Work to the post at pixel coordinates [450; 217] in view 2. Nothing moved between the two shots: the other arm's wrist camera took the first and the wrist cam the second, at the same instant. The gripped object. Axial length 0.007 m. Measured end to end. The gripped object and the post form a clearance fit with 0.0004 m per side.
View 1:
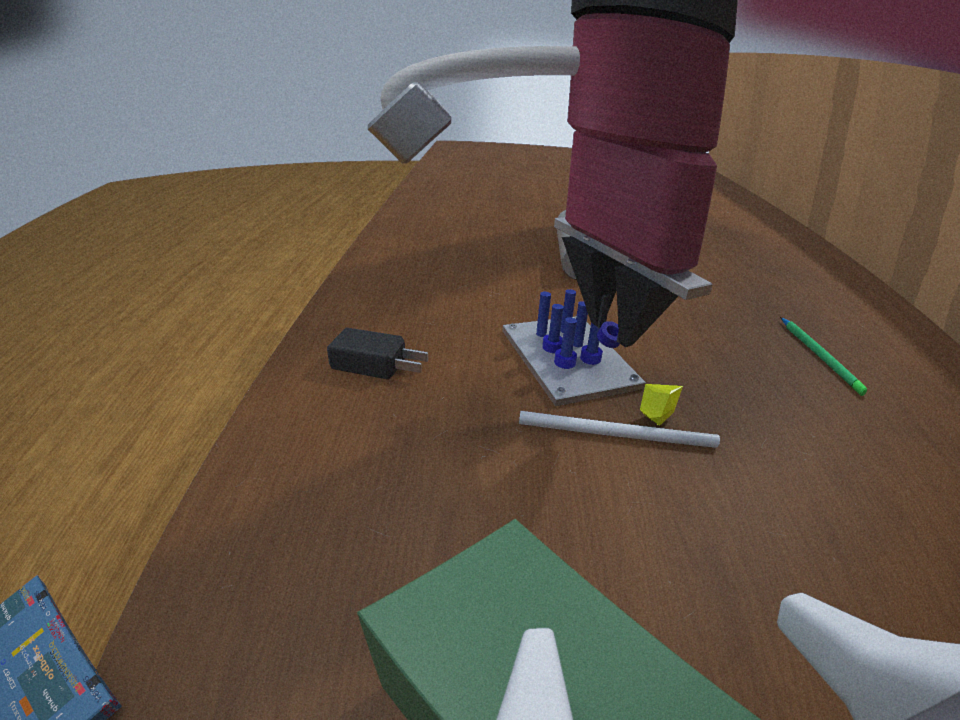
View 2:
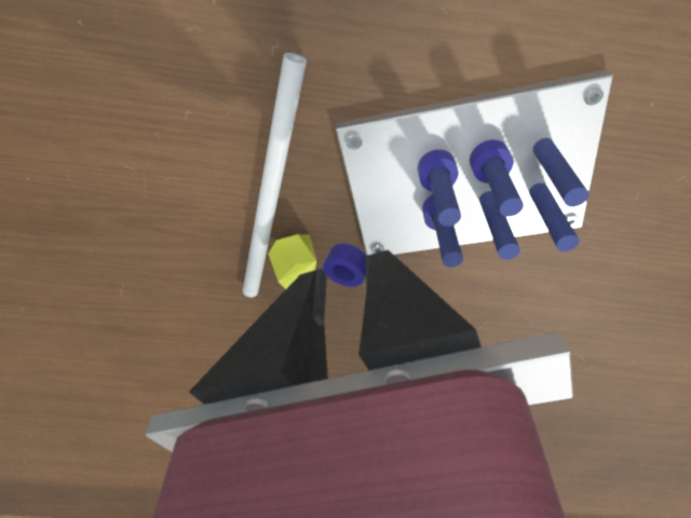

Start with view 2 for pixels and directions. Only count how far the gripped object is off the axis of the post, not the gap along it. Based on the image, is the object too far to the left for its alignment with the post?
Yes

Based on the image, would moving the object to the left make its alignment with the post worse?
Yes

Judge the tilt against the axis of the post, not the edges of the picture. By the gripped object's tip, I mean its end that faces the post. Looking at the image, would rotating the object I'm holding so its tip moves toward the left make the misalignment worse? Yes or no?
No

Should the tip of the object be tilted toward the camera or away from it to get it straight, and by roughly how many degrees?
Away from the camera, 5°

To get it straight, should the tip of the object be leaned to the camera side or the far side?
Lean it 5° to the far side.

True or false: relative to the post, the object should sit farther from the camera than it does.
False

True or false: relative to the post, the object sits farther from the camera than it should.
True

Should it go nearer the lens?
Yes
